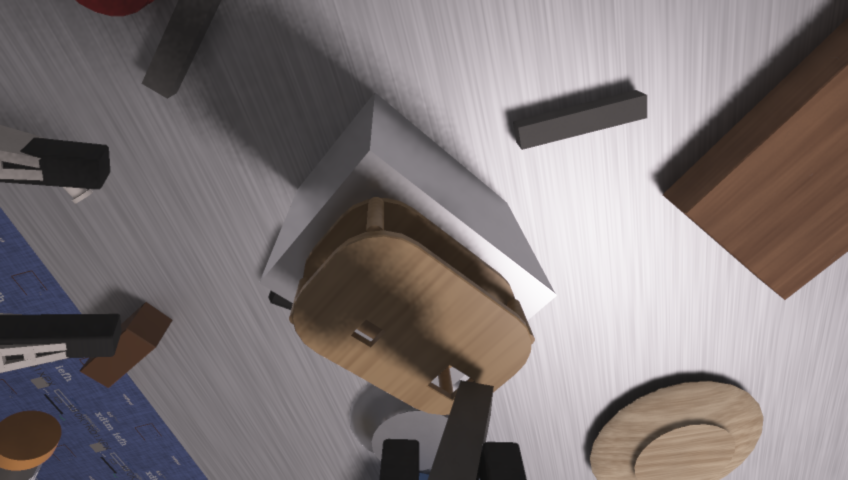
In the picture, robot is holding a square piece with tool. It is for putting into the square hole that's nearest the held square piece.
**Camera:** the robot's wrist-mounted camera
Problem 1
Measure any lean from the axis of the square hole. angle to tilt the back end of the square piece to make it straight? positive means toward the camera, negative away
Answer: -20°

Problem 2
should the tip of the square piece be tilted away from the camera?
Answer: no

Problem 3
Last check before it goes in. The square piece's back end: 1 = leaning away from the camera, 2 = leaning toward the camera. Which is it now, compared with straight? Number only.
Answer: 2

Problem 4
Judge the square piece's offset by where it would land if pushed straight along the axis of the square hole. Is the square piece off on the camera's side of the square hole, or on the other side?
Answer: the other side

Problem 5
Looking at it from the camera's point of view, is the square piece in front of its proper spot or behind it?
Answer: behind

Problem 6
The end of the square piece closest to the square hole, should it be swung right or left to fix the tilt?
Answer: It should be swung left.

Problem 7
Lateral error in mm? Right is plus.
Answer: 7.3 mm

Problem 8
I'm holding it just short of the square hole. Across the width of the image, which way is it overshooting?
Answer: To the right.

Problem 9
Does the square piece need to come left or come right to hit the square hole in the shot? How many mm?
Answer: Left, 7.3 mm
